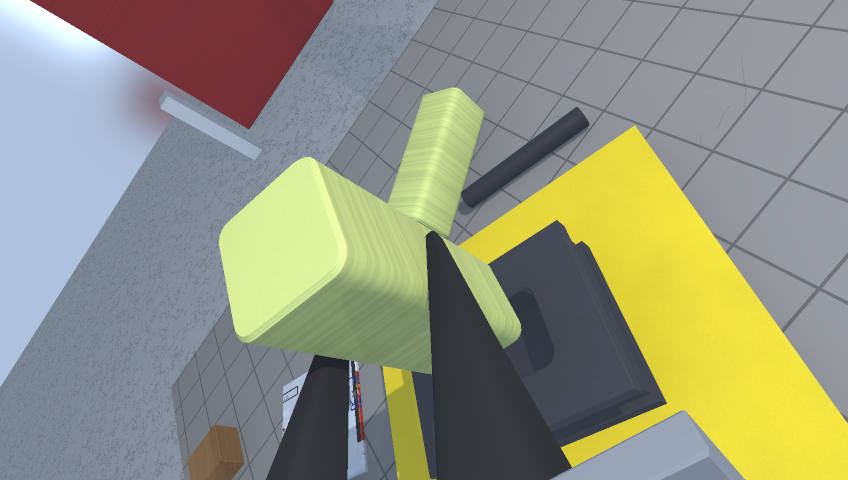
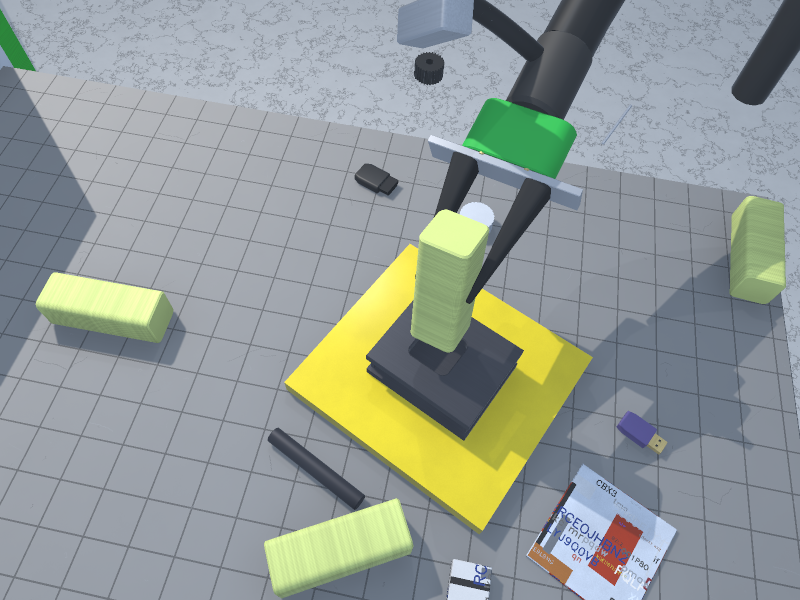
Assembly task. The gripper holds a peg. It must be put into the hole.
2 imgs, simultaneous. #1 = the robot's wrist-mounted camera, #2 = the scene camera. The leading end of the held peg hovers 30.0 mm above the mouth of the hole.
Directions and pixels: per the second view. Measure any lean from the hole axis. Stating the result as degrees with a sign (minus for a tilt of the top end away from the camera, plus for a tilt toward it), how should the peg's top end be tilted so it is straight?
+11°
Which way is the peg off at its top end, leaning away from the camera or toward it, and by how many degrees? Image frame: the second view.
Away from the camera, 11°
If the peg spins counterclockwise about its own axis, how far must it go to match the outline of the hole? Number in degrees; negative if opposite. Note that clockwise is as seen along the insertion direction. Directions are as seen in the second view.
-6
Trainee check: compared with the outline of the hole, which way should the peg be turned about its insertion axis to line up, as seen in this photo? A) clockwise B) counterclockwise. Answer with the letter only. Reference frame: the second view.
A
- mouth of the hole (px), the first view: (506, 339)
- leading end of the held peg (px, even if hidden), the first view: (468, 318)
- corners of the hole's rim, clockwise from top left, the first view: (465, 322), (528, 284), (556, 360), (484, 396)
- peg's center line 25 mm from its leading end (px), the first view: (435, 306)
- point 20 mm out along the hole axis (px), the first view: (479, 327)
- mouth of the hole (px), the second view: (438, 347)
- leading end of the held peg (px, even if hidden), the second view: (440, 329)
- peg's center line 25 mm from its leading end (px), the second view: (443, 307)
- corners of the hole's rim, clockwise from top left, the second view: (432, 319), (470, 343), (444, 377), (406, 351)
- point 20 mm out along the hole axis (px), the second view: (440, 336)
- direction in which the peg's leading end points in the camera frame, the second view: [-0.04, 0.66, 0.75]
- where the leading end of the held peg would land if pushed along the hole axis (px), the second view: (436, 346)
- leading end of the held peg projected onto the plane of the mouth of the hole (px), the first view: (510, 337)
